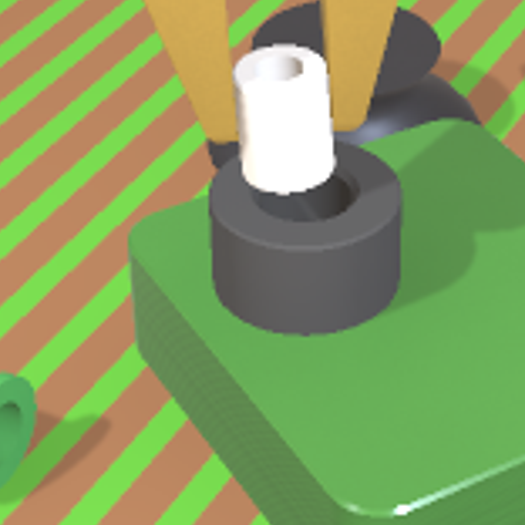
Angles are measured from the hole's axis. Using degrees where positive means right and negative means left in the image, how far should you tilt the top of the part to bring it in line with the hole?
4°
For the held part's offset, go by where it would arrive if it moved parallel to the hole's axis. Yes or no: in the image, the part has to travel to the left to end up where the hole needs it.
No
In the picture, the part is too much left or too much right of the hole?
Too much left
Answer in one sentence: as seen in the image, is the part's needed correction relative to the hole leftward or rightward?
Its needed correction is rightward.
